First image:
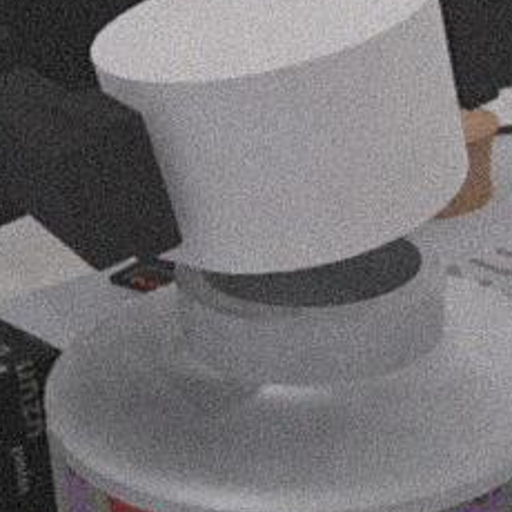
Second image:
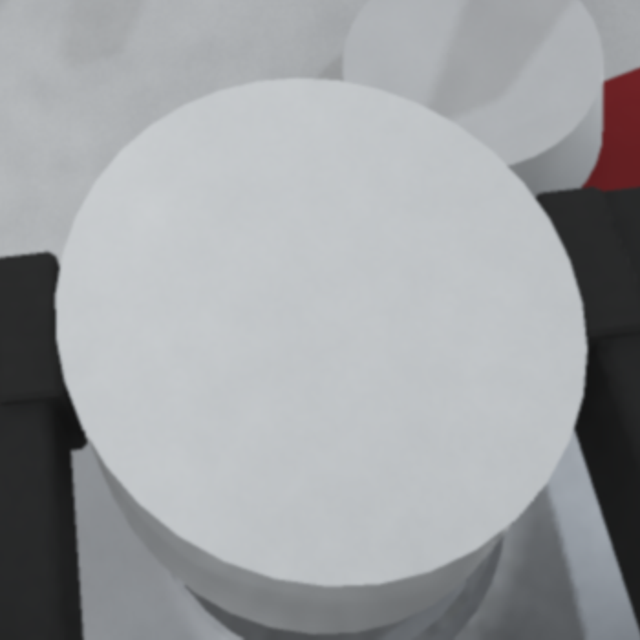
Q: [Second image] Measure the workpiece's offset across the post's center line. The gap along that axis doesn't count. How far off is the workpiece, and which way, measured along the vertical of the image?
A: 4.7 mm toward the top
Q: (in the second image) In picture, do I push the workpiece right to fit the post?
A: No
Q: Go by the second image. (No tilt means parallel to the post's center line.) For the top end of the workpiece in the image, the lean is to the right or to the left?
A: right
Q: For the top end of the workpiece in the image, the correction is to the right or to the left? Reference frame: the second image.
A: left
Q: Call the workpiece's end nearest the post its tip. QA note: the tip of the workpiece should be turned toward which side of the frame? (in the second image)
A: Right
